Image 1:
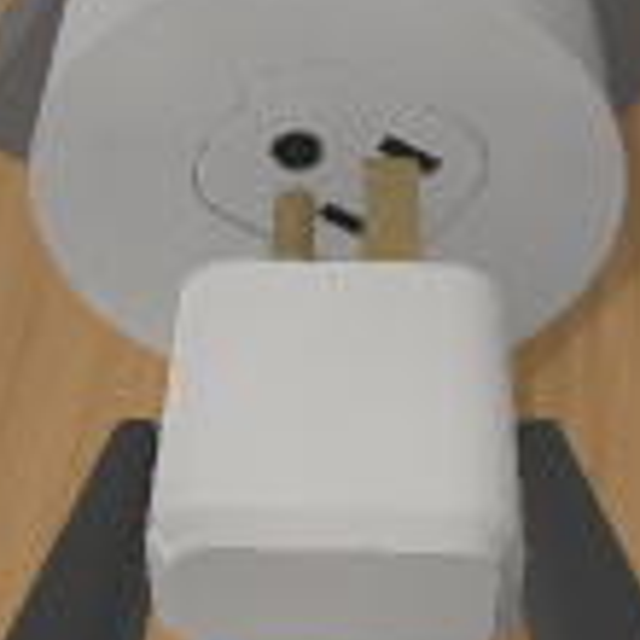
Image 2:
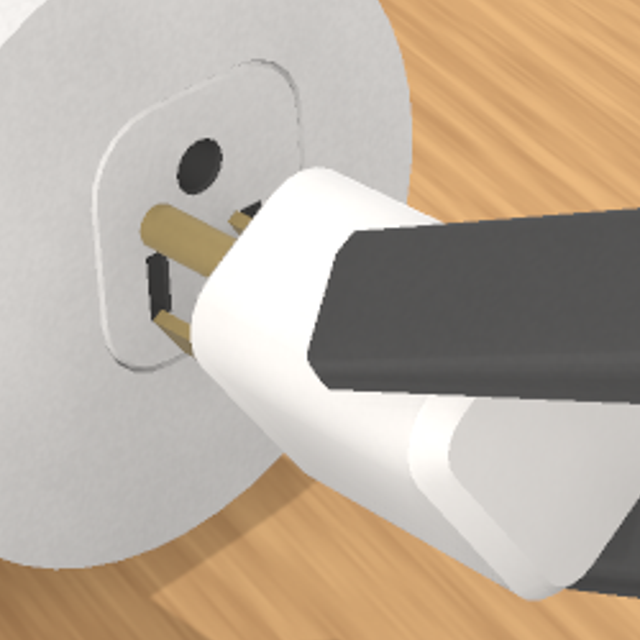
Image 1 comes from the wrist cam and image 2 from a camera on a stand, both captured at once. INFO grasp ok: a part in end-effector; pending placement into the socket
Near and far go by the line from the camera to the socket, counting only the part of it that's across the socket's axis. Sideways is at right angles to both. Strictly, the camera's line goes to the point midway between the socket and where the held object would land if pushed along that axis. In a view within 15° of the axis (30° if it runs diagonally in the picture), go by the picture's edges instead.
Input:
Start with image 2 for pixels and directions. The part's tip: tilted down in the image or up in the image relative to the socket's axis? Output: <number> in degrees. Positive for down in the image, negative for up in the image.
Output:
1
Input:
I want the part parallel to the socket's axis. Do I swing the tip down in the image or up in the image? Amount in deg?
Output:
1° up
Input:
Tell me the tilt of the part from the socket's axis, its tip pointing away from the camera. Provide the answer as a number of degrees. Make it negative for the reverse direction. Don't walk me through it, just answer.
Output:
1
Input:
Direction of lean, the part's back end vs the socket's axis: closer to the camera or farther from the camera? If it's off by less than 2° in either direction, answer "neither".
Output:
neither
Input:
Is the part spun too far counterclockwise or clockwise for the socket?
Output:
Counterclockwise
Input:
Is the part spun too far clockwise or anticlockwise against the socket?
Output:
anticlockwise
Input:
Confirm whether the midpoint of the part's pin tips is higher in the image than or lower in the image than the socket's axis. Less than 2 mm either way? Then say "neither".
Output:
Lower
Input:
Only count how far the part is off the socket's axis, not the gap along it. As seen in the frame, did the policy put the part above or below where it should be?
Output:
Below
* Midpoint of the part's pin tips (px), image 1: [345, 200]
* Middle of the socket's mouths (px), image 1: [340, 172]
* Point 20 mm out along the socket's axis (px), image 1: [340, 303]
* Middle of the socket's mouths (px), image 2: [203, 217]
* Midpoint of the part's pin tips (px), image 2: [183, 253]
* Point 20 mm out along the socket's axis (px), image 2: [339, 288]
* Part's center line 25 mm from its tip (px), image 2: [352, 342]
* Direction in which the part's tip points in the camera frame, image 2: [-0.67, -0.30, 0.68]
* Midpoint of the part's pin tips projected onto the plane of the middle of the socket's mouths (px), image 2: [181, 252]
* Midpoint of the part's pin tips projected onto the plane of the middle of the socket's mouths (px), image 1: [345, 198]
